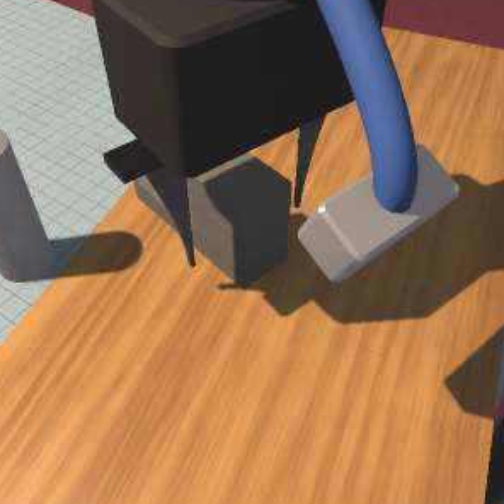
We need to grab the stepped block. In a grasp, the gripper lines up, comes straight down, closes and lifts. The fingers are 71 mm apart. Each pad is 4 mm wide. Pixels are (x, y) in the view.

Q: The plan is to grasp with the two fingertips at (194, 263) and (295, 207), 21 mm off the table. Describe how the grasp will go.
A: It's held firmly, and lifts cleanly.
